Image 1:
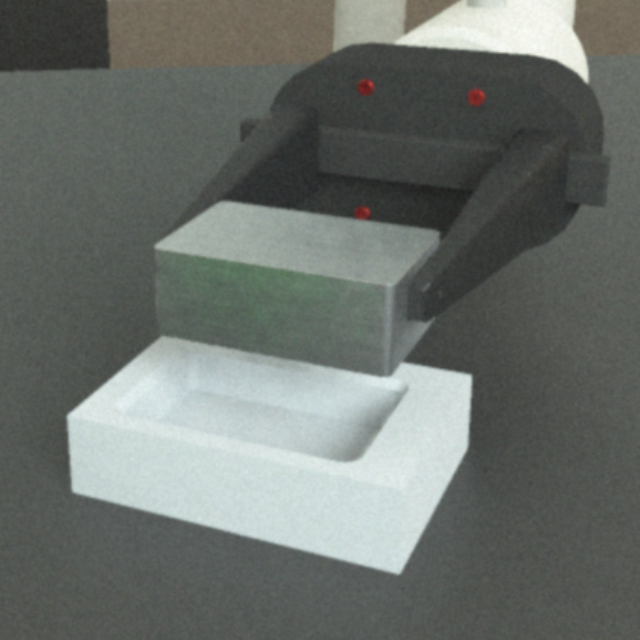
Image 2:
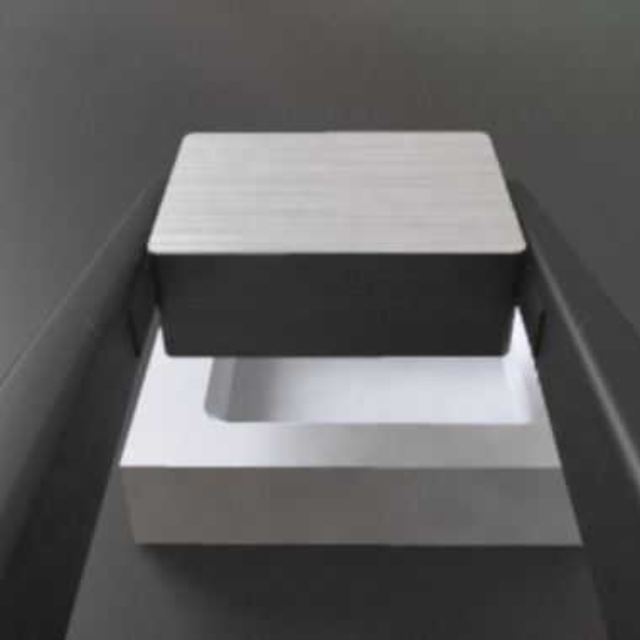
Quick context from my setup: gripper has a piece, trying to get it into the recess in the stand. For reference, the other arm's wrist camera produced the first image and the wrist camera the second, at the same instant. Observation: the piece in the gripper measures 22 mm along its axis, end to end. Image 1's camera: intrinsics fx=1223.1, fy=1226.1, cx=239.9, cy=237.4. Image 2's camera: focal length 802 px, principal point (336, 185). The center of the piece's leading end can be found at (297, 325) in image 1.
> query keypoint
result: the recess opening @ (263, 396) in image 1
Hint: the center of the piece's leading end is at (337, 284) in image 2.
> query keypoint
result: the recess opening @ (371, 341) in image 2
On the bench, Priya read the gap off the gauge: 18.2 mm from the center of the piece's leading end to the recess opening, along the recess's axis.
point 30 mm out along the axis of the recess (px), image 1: (263, 282)
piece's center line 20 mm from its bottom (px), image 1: (299, 246)
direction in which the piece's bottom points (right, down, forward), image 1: [0.00, 0.94, 0.33]
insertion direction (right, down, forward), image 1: [0.01, 0.94, 0.35]
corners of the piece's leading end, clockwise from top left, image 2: (196, 226), (477, 225), (512, 357), (162, 358)
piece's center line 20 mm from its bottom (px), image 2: (336, 194)
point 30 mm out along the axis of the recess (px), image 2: (374, 217)
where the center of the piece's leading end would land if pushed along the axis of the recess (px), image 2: (337, 358)
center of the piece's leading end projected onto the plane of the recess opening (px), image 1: (297, 393)

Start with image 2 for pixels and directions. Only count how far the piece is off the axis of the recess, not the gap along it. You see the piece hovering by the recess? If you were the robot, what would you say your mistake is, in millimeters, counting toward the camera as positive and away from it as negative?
+5 mm

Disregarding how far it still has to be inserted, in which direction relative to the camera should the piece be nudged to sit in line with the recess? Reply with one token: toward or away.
away

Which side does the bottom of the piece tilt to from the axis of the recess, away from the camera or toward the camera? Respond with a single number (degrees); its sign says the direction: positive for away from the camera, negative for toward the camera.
1.0

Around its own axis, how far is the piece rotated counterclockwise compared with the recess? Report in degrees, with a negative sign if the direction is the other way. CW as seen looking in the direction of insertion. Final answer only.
0.3

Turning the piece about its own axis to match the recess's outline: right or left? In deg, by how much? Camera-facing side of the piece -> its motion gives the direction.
left, 0.3°

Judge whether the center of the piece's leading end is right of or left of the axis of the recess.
left

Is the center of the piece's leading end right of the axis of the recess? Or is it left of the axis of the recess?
left

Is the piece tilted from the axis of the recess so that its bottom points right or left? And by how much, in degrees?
right, 0.2°
